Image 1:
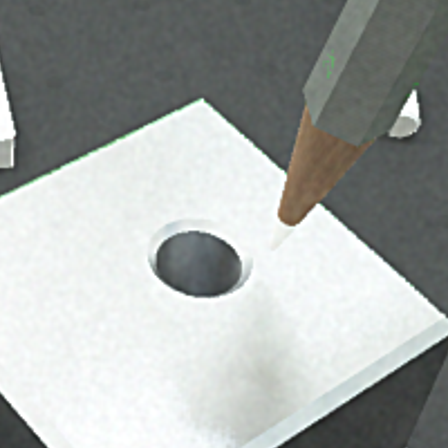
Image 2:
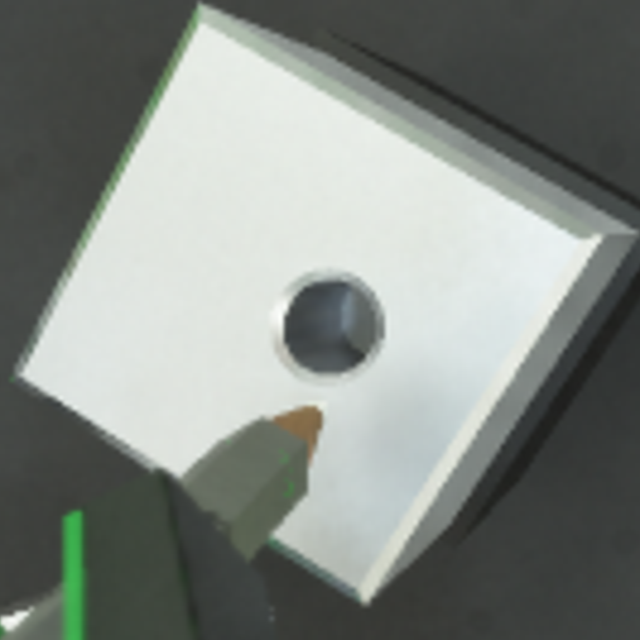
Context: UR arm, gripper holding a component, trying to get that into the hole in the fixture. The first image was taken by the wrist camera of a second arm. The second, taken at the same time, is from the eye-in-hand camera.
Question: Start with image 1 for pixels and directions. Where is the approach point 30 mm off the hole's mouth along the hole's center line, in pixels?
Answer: [242, 62]

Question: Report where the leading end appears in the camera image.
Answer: [272, 247]

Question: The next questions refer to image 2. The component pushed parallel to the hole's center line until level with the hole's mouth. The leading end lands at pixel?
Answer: [333, 401]

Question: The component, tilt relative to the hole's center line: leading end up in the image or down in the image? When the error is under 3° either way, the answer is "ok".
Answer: up

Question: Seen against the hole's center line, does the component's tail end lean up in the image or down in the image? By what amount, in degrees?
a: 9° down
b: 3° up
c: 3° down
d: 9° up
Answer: a

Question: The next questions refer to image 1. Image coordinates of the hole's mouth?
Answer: [200, 257]

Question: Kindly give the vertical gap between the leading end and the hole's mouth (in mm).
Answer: 4.8

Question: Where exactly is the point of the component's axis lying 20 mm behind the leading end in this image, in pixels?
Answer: [335, 131]

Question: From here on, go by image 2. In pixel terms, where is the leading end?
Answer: [323, 405]

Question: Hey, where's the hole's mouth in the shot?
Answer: [327, 328]

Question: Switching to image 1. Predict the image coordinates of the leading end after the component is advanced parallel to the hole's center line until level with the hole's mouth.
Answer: [265, 274]

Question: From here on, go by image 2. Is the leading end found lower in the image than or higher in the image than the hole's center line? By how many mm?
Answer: 7.8 mm lower

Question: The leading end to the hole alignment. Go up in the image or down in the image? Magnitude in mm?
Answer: 7.8 mm up

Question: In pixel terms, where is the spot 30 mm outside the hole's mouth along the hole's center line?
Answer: [252, 345]

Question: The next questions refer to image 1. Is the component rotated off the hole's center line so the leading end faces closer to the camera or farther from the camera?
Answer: farther
